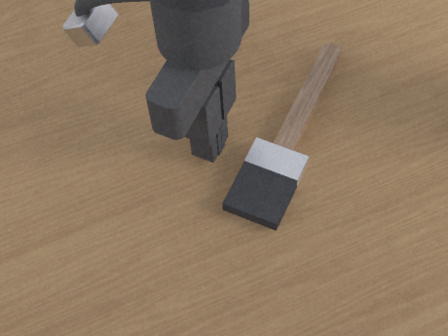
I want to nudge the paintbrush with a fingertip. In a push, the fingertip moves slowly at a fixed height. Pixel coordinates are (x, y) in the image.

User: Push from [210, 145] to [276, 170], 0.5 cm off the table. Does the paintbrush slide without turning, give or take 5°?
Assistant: No
